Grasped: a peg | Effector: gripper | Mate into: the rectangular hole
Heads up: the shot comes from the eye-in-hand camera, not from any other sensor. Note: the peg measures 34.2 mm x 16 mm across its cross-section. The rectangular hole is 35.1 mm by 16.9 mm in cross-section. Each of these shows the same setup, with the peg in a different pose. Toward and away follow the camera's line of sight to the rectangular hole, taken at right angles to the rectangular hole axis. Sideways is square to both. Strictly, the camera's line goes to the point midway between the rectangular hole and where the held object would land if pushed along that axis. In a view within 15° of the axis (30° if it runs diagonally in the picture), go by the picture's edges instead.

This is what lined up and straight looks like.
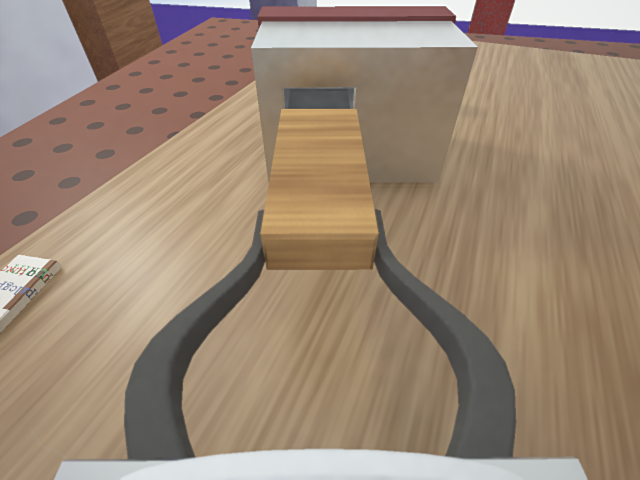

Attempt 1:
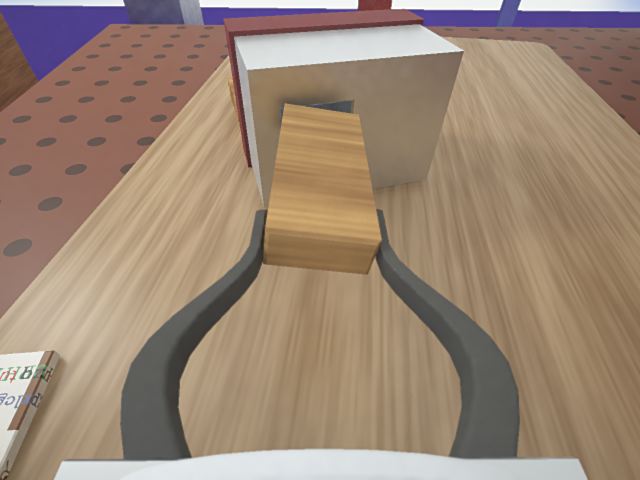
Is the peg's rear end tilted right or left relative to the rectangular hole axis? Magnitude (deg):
left, 14 degrees

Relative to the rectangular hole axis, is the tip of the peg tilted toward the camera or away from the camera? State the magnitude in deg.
away, 9 degrees

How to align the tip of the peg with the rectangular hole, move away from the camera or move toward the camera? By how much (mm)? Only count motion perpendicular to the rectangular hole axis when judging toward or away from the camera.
away, 2.7 mm

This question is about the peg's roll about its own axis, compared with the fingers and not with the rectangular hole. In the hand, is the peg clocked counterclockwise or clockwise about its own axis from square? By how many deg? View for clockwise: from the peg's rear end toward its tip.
clockwise, 9 degrees

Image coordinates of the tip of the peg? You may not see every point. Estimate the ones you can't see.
[319, 124]

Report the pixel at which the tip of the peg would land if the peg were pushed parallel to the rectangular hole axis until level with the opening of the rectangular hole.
[315, 117]

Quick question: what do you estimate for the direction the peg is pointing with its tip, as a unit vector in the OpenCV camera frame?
[0.00, -0.71, 0.71]

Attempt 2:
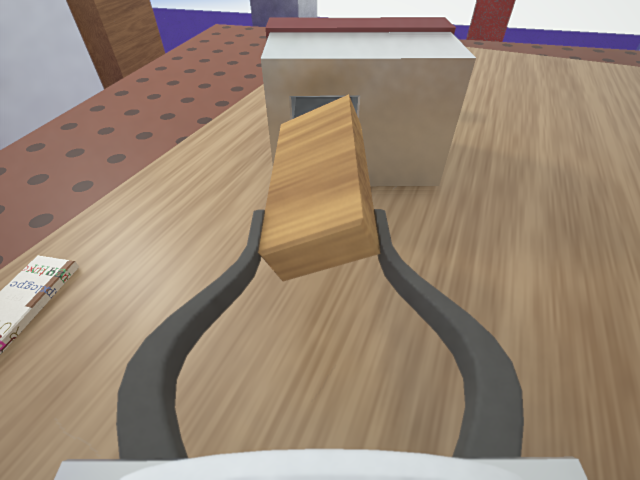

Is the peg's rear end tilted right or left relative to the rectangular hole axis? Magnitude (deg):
left, 1 degree

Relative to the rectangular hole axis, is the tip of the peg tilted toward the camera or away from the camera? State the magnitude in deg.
toward, 1 degree

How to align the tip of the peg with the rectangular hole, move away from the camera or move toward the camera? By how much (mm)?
away, 6.6 mm

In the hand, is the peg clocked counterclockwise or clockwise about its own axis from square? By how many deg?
counterclockwise, 24 degrees

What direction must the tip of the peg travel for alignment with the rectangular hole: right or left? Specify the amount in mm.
right, 1.9 mm

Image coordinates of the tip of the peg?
[321, 123]

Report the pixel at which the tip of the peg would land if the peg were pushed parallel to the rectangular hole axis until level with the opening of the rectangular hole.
[320, 101]

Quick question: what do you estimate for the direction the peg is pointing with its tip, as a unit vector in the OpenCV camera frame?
[0.01, -0.71, 0.70]

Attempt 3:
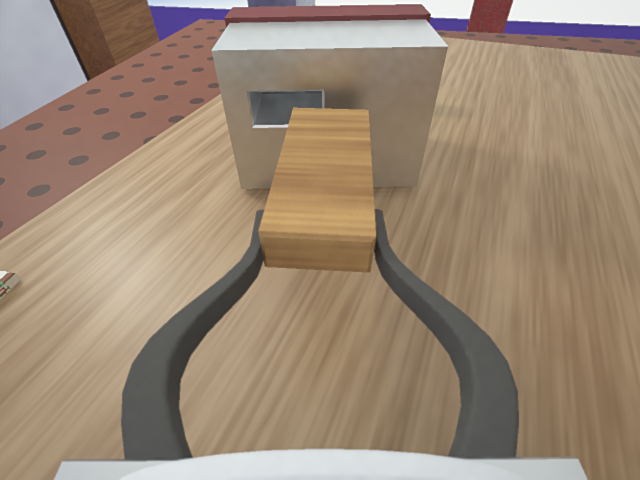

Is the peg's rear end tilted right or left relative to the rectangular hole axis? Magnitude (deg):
left, 4 degrees

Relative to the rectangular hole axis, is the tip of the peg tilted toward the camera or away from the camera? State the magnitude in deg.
0 degrees

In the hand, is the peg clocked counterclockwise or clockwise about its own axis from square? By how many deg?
0 degrees

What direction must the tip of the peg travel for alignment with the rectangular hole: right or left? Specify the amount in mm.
left, 21.3 mm

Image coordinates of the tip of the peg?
[330, 124]

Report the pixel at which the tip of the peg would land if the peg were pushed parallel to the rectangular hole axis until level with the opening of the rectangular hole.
[329, 112]

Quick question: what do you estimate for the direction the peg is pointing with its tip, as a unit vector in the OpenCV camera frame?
[0.07, -0.71, 0.70]

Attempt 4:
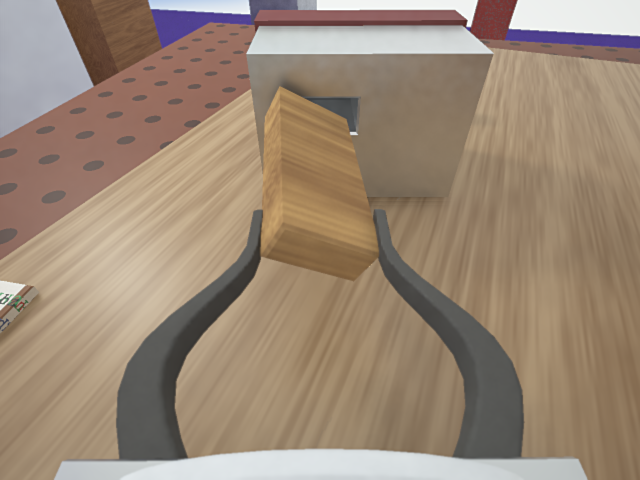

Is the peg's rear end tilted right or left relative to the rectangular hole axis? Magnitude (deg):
right, 5 degrees

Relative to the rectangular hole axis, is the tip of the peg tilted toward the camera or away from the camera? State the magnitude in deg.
toward, 4 degrees

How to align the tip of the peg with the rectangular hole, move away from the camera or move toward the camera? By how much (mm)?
away, 1.2 mm

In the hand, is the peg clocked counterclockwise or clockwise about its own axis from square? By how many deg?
clockwise, 30 degrees

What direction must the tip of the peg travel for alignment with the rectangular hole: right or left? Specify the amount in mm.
right, 6.7 mm

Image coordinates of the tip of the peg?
[306, 116]

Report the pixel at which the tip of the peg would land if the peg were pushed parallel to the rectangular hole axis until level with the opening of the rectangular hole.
[306, 113]

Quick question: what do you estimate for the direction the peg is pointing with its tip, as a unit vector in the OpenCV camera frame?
[-0.09, -0.75, 0.66]

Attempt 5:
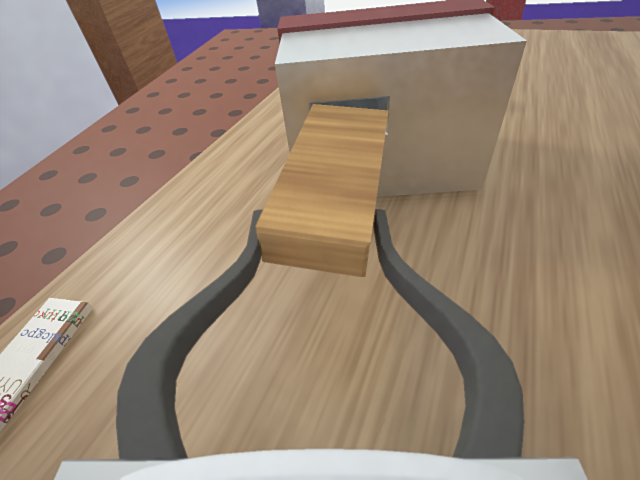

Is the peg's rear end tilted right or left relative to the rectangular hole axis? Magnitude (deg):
left, 12 degrees

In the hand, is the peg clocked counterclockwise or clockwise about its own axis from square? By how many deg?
0 degrees

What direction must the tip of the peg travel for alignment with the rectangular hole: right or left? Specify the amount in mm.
right, 0.2 mm

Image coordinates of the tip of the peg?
[349, 122]

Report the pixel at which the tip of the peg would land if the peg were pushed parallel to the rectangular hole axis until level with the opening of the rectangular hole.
[349, 119]

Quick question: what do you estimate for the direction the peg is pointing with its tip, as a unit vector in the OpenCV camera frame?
[0.20, -0.71, 0.68]

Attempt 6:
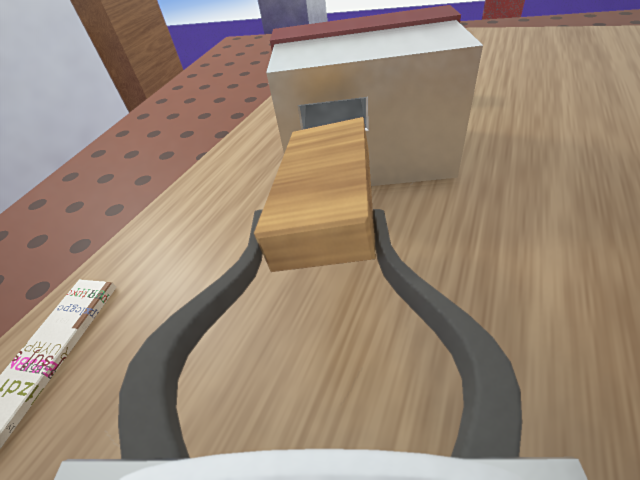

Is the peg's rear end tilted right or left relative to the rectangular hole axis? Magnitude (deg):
left, 4 degrees

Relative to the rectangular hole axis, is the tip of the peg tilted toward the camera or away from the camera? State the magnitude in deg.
away, 7 degrees

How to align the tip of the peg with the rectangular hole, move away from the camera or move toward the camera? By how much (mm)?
away, 1.4 mm

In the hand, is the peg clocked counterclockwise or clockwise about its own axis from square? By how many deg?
counterclockwise, 13 degrees

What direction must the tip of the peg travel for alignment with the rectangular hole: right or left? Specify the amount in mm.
right, 2.1 mm

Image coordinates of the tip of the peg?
[331, 139]

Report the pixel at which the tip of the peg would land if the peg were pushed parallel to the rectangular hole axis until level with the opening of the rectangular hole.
[329, 115]

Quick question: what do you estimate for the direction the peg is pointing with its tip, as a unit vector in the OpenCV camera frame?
[0.08, -0.61, 0.79]

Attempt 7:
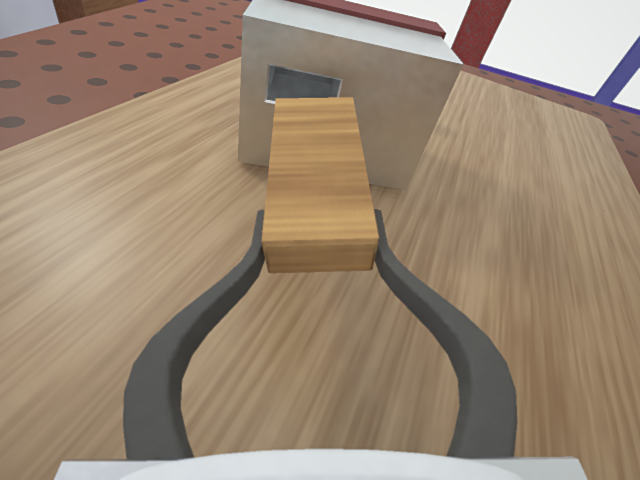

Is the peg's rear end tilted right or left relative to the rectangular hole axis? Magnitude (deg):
right, 3 degrees

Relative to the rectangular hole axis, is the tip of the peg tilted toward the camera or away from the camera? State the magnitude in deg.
toward, 5 degrees

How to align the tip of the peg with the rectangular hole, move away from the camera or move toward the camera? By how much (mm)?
toward, 0.9 mm

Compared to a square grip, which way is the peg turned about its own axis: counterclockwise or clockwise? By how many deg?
0 degrees

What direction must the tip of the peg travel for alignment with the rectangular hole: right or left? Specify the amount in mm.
left, 6.4 mm

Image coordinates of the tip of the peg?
[314, 113]

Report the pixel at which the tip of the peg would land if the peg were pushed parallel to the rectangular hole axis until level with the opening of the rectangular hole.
[315, 94]

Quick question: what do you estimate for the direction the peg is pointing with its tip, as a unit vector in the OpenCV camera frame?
[-0.03, -0.77, 0.64]
